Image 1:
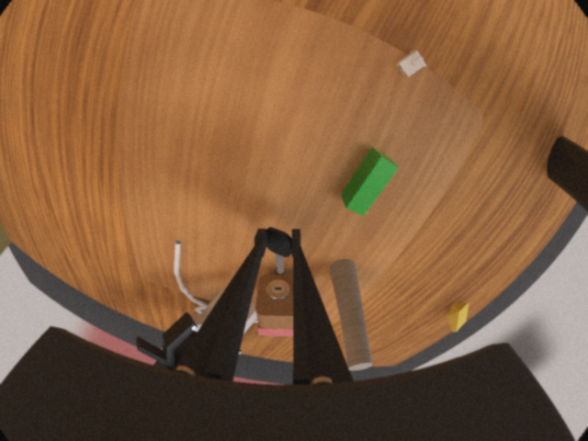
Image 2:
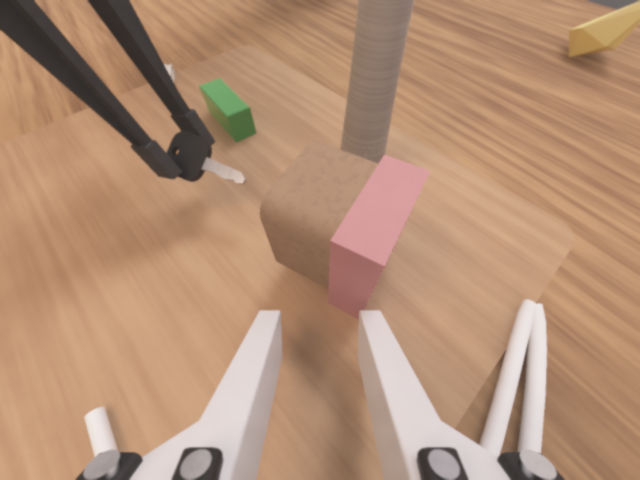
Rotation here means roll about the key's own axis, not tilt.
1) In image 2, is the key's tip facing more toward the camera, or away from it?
toward
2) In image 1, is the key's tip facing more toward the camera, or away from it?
away
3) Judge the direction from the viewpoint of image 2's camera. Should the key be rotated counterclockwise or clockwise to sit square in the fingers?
clockwise
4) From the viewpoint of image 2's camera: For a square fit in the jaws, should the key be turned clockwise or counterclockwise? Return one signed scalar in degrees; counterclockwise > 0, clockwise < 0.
-30
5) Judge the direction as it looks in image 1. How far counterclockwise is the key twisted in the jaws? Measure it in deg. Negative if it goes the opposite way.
-30
